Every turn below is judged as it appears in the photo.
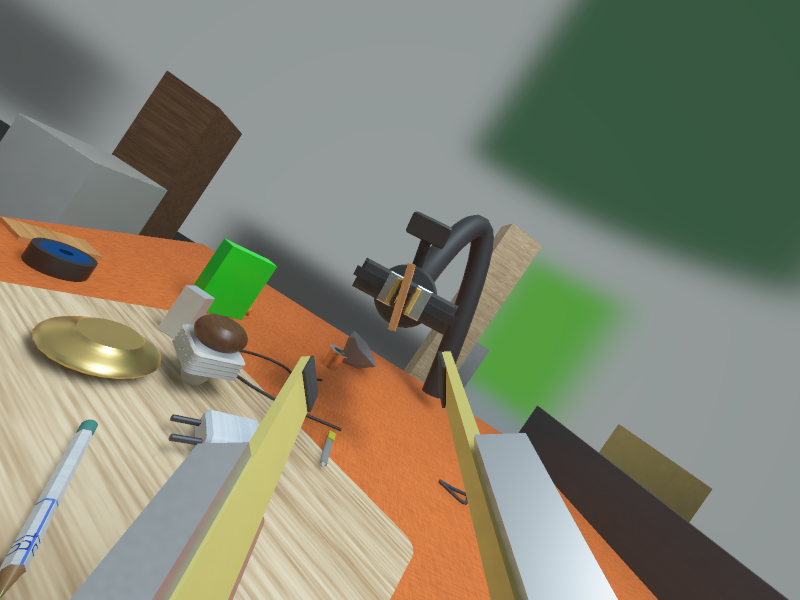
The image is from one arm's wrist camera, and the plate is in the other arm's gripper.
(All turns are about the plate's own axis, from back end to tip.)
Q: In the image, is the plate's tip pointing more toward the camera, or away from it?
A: toward
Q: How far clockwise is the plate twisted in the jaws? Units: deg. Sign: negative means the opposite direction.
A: -11
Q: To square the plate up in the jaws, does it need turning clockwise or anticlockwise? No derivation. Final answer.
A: clockwise
